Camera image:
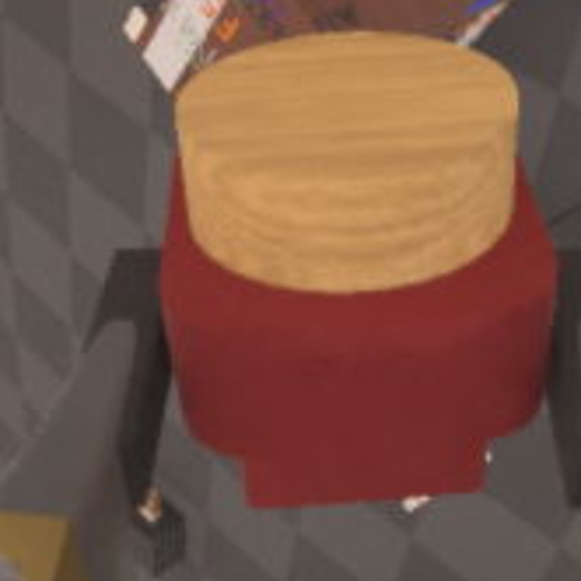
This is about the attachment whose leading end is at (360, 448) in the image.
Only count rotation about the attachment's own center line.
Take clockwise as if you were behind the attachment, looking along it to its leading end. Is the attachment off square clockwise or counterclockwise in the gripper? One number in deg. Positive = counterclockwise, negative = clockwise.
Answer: +4
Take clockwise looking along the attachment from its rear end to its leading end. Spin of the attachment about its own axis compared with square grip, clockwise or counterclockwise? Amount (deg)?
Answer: Counterclockwise, 4°
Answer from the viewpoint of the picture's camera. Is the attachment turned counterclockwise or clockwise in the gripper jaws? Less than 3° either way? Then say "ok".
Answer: Counterclockwise
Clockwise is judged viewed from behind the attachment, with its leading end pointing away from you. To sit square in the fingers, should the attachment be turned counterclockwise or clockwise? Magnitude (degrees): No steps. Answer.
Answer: Clockwise, 4°
